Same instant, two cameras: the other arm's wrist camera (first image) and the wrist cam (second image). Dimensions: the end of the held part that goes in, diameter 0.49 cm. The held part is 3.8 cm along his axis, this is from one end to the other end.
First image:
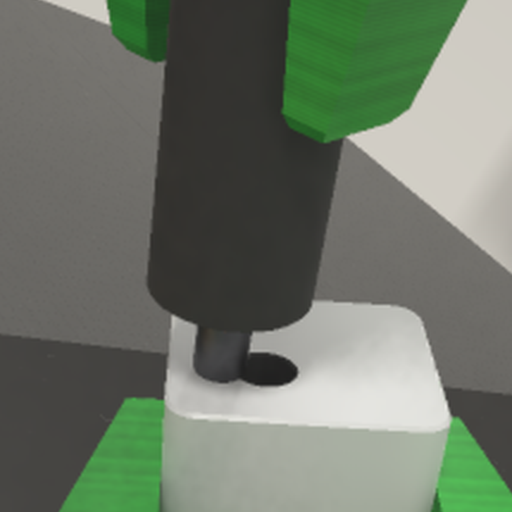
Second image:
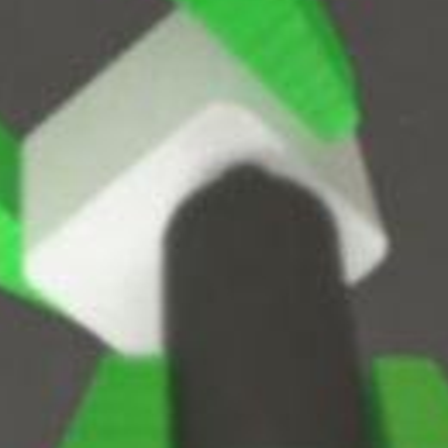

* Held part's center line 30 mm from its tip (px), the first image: (265, 29)

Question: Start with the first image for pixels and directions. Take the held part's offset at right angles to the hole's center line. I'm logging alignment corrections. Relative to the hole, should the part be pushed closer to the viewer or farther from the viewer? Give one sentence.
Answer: It should be pushed farther from the viewer.

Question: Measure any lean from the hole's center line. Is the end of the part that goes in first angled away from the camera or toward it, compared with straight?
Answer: away
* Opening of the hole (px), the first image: (264, 369)
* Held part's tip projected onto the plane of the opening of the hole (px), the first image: (219, 371)

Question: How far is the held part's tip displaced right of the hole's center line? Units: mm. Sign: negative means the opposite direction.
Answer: -4.1
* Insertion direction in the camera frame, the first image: [-0.07, 0.83, 0.55]
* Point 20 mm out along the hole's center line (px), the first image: (287, 155)
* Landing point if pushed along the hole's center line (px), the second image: (244, 182)
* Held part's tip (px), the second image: (245, 184)
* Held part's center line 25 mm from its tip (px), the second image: (261, 391)
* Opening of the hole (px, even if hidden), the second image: (214, 216)
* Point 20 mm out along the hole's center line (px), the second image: (241, 378)

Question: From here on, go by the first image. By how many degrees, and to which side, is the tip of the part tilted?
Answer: 3° to the left

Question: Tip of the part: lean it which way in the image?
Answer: Right
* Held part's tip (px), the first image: (219, 368)
